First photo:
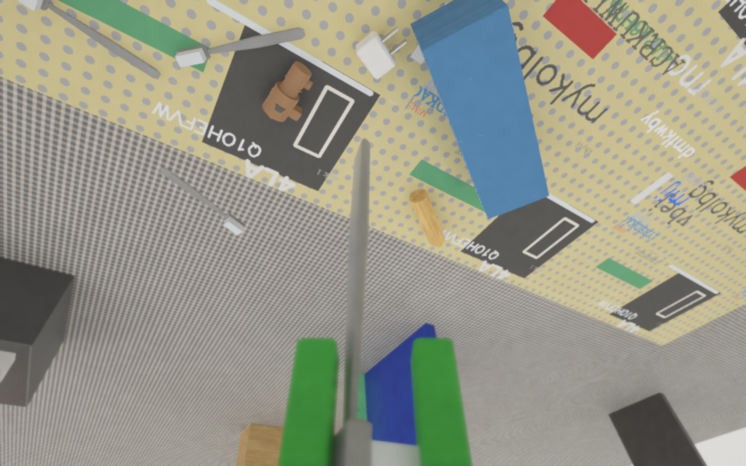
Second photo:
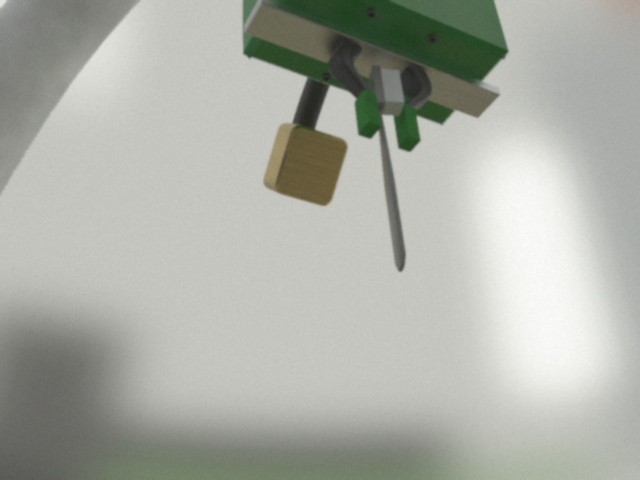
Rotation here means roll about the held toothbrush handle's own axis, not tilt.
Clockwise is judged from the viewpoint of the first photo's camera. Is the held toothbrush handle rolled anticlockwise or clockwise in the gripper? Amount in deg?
Clockwise, 19.8°
